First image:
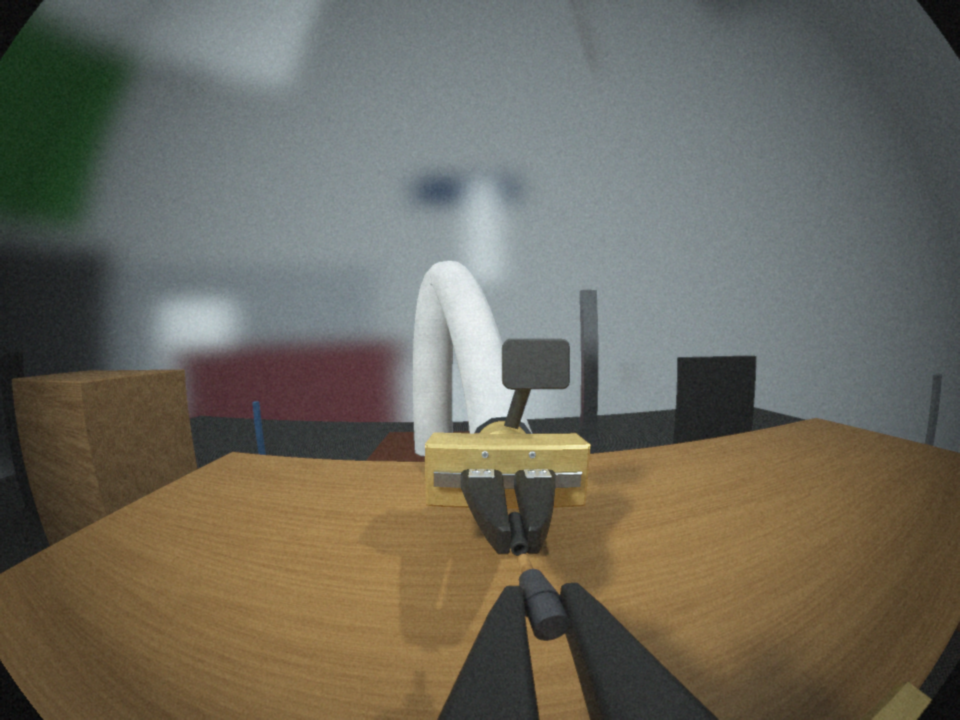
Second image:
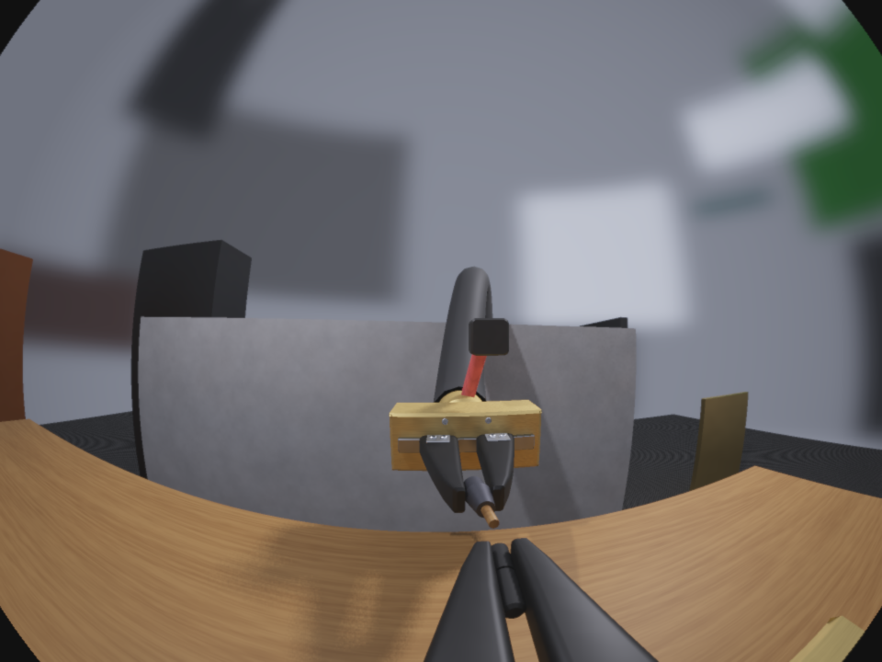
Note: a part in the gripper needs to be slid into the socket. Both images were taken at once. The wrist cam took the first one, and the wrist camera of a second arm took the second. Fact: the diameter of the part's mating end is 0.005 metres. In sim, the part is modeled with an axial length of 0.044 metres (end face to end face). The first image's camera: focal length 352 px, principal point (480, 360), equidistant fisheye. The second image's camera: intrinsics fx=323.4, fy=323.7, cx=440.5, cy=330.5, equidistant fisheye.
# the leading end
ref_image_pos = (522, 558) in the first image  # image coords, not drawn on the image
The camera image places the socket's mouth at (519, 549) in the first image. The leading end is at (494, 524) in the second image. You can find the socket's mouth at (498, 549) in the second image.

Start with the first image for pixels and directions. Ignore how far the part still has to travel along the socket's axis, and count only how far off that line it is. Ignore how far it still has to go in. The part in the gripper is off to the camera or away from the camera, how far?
To the camera, 3.8 mm.
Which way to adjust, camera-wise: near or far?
Far.
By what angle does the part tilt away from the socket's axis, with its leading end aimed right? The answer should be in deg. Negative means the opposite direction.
-7
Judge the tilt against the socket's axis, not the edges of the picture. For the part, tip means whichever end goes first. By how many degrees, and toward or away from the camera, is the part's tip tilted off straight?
4 degrees, toward the camera.
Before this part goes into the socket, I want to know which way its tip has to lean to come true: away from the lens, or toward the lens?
Away from the lens
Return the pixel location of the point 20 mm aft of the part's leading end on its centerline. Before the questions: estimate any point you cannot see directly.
(534, 586)
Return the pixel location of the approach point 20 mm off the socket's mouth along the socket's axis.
(523, 572)
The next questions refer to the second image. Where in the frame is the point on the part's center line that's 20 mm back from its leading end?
(483, 504)
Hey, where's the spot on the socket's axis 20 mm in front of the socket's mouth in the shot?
(491, 524)
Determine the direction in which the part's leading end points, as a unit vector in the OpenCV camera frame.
[0.12, -0.06, -0.99]
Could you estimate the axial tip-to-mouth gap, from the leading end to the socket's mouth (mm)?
14.7
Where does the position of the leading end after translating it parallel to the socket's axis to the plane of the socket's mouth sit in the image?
(499, 542)
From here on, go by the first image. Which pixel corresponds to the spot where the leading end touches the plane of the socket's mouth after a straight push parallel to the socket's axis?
(519, 542)
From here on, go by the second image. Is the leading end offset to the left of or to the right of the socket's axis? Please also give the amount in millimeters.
1.2 mm right
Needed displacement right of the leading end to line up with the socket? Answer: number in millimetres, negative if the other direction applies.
-1.2
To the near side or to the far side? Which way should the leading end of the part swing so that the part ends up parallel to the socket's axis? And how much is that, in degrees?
0 degrees
